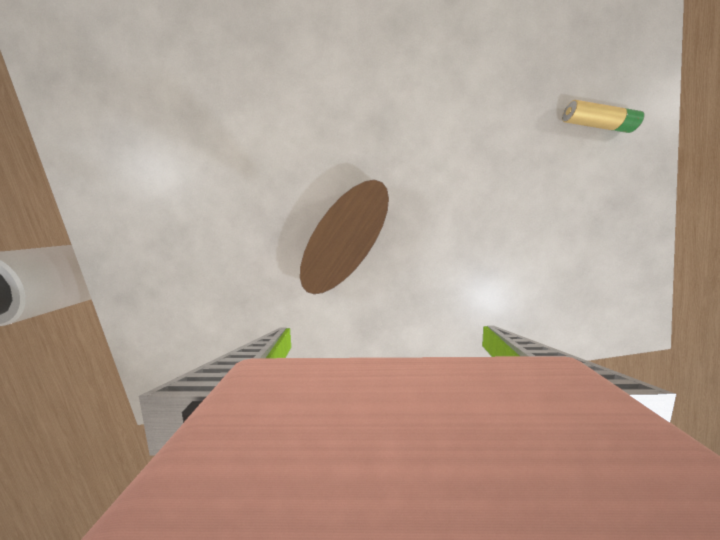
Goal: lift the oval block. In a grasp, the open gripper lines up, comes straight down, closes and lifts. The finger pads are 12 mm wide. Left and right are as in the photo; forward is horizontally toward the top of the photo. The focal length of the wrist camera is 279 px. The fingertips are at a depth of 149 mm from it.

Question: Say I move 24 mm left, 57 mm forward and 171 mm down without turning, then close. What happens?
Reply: It's held firmly, and lifts cleanly.

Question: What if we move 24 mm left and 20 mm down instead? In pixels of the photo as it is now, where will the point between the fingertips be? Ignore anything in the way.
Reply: [343, 322]

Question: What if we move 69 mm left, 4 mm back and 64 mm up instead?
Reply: [182, 432]

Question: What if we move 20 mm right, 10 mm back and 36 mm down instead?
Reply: [411, 327]

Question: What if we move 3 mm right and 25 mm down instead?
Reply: [388, 320]

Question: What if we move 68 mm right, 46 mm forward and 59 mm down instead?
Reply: [477, 241]

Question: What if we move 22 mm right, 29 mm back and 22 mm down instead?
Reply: [417, 365]

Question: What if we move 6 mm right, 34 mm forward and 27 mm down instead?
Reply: [393, 265]

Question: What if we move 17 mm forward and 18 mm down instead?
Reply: [384, 296]
